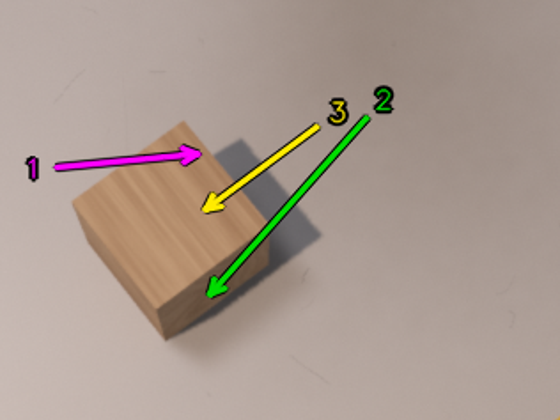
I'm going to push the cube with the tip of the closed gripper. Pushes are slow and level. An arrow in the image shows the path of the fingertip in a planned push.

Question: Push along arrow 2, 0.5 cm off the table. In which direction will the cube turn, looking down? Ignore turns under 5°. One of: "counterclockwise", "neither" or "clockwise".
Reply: clockwise
